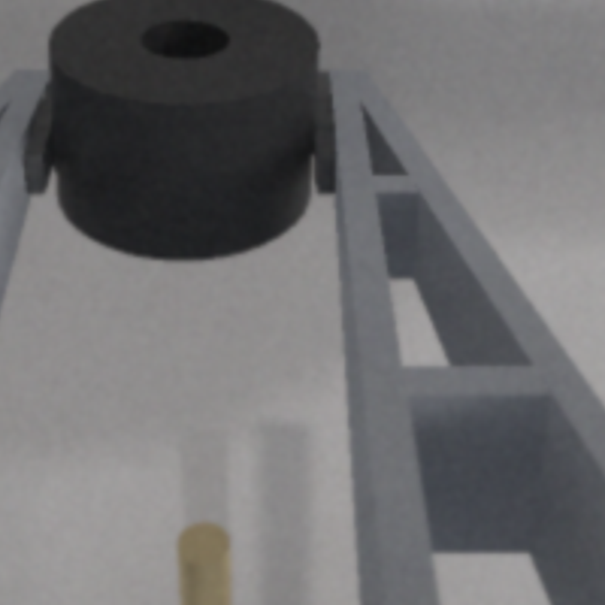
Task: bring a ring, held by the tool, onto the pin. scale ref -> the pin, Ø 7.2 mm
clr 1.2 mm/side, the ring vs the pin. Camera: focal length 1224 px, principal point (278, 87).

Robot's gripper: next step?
Tilt the ring's back end 2 degrees left, pivoting on its leading end. Shift the ring 2 mm to the near side. Then guide it straight on.

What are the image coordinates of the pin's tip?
(203, 543)

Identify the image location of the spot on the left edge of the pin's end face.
(176, 545)

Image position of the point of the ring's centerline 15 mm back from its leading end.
(185, 69)

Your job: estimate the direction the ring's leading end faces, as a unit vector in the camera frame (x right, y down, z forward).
[-0.04, 0.88, 0.47]

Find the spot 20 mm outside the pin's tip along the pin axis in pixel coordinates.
(198, 429)

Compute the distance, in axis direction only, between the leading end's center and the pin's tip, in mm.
55 mm

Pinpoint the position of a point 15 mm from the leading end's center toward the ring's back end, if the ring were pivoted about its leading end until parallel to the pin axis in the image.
(180, 69)
